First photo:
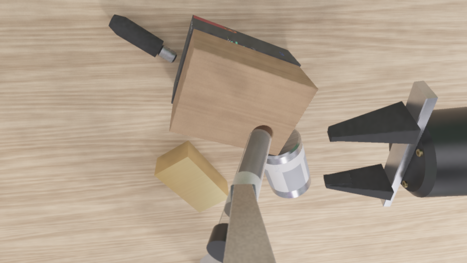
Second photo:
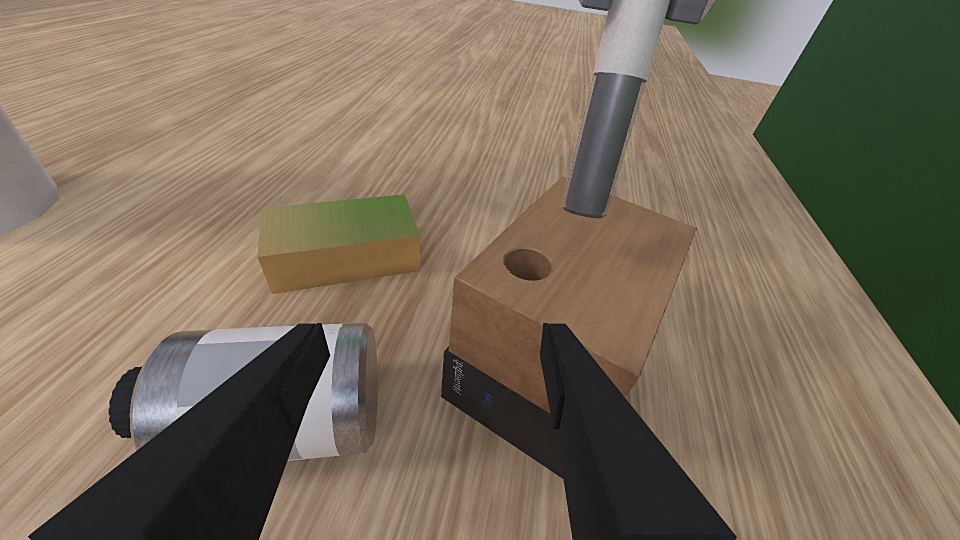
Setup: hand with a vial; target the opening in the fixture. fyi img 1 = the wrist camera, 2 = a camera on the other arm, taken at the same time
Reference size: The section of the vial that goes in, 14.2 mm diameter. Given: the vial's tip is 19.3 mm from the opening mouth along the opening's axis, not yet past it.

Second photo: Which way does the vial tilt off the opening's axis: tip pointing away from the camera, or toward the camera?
Toward
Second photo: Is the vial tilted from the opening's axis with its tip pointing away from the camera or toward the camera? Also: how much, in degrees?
Toward, 21 degrees
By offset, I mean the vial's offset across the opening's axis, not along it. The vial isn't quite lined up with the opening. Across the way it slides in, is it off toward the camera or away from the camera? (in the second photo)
away
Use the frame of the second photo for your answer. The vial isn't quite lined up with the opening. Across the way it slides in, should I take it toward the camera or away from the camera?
toward
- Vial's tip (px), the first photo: (260, 137)
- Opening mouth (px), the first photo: (261, 134)
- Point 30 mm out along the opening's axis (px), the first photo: (272, 163)
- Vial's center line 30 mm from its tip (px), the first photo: (250, 171)
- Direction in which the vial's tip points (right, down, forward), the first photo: [0.25, -0.58, 0.78]
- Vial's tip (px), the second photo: (583, 212)
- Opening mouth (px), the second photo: (528, 262)
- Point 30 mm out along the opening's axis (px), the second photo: (548, 183)
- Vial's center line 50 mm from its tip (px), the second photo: (633, 25)
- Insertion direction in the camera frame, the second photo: [-0.10, 0.72, 0.69]
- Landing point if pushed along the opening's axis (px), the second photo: (567, 259)
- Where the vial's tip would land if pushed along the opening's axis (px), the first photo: (254, 120)
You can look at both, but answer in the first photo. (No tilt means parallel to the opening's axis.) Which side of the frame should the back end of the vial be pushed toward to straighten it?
Right
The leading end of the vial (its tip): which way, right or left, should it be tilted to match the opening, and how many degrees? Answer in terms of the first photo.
Left, 21°
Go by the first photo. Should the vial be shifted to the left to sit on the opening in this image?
No
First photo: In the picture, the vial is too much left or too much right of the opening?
Too much left
